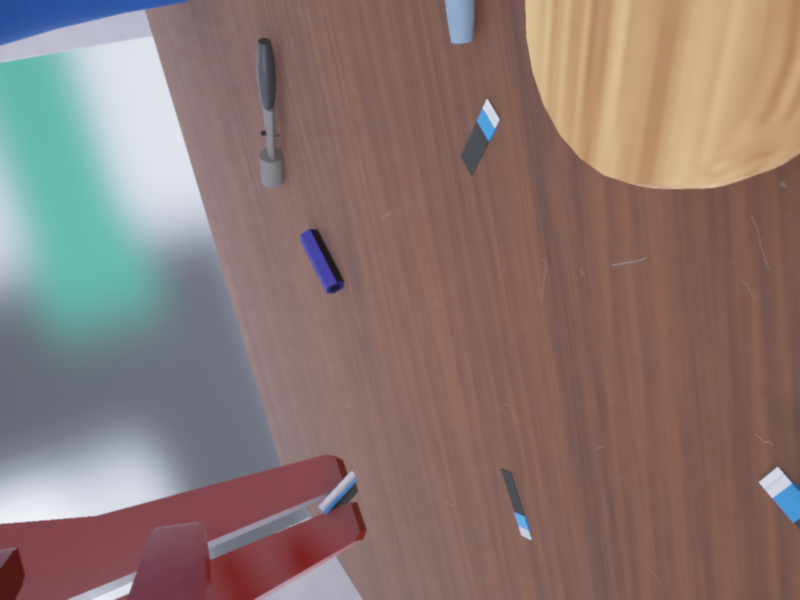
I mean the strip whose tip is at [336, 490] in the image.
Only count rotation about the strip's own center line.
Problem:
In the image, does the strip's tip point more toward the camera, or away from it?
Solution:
Toward
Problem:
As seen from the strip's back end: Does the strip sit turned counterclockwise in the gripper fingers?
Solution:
No
